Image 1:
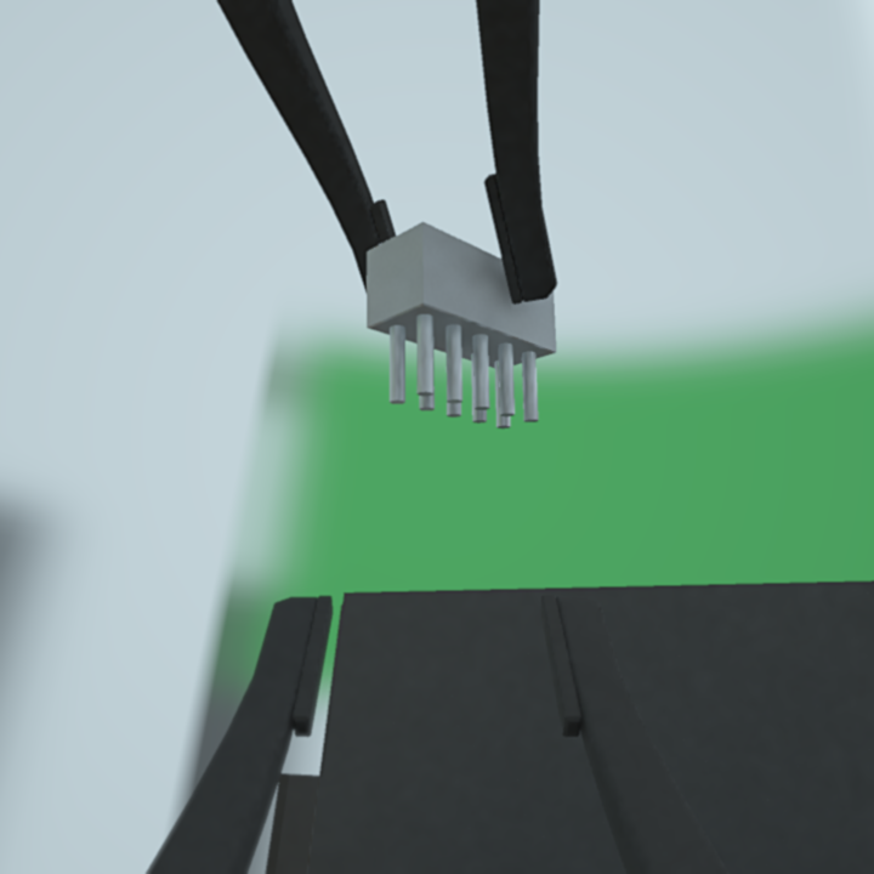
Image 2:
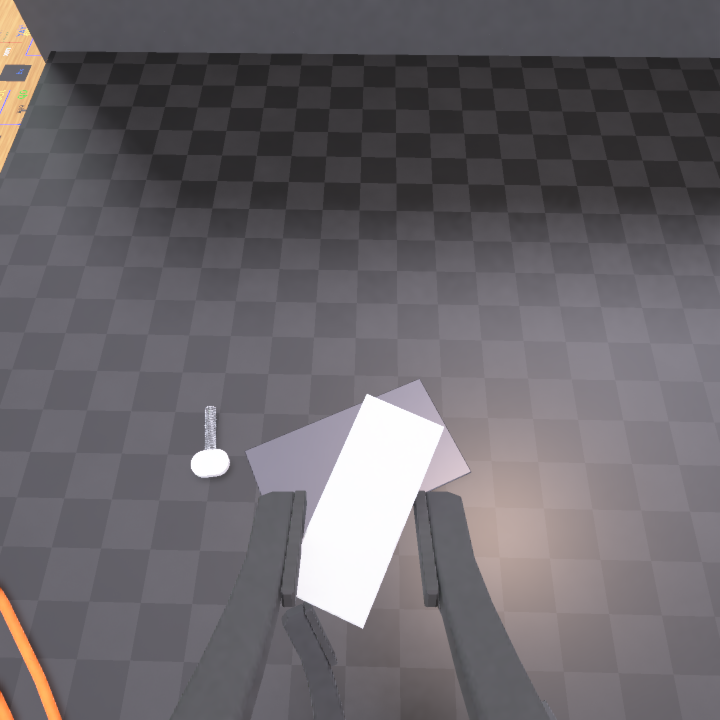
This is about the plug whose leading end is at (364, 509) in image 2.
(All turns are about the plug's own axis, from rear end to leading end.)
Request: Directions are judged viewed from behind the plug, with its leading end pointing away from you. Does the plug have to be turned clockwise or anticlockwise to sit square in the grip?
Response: anticlockwise

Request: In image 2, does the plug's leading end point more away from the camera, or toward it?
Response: away
